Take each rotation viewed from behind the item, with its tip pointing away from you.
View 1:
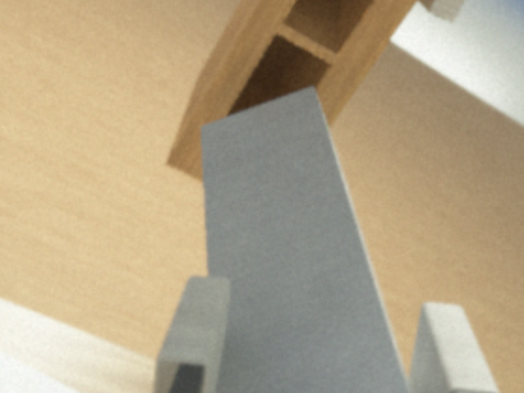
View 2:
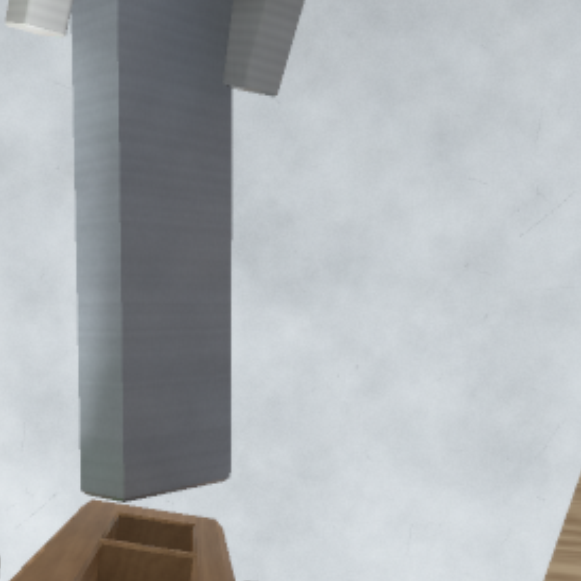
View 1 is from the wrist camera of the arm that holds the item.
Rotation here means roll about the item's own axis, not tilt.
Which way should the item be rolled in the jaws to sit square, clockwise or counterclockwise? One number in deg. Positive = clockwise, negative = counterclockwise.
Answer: 25
